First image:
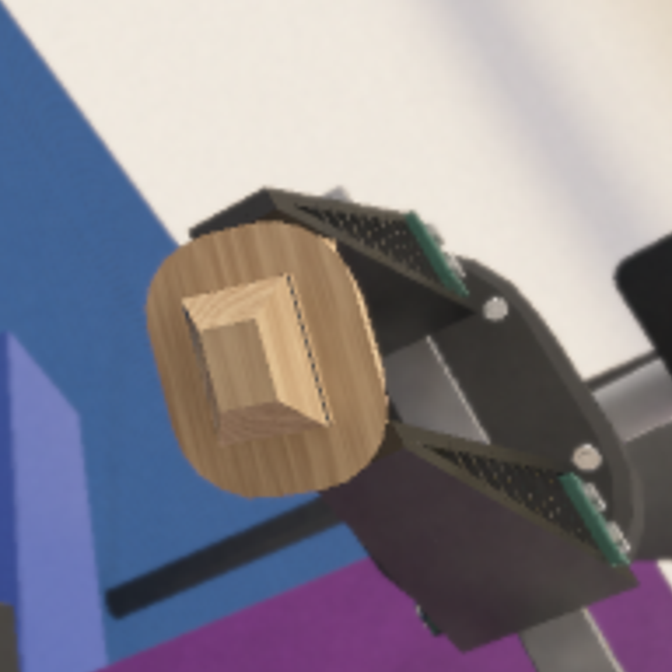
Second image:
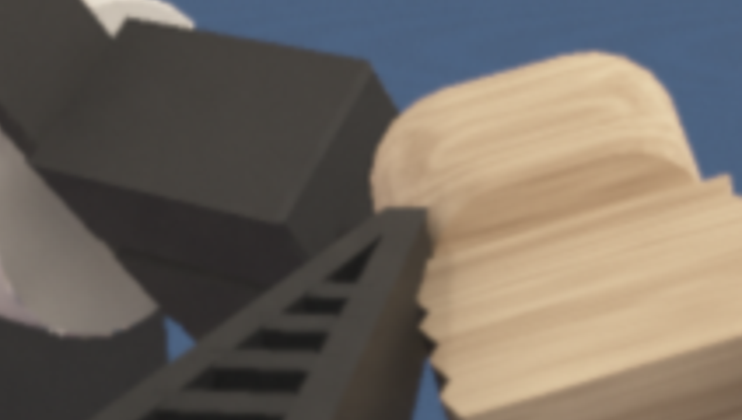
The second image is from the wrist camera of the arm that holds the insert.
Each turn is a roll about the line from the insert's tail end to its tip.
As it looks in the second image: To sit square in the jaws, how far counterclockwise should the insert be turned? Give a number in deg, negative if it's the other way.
-14.2
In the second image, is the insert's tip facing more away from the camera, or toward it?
Away
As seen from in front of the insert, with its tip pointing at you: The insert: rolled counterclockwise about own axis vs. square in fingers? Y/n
No
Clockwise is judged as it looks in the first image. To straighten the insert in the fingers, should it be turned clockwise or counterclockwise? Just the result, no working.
Counterclockwise
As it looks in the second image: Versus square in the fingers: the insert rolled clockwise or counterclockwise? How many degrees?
14.2° counterclockwise
